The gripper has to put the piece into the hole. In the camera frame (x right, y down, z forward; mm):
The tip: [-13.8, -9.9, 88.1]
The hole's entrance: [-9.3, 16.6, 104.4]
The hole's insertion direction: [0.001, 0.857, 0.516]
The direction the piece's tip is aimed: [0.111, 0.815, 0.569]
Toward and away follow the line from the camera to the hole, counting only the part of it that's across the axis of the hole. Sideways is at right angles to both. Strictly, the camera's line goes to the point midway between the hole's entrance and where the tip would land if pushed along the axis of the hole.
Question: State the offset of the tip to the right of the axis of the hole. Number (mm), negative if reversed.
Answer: -4.4
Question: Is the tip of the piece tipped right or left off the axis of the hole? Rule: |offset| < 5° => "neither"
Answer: Right
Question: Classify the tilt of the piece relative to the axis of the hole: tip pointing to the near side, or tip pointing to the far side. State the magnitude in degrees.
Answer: 3° to the far side
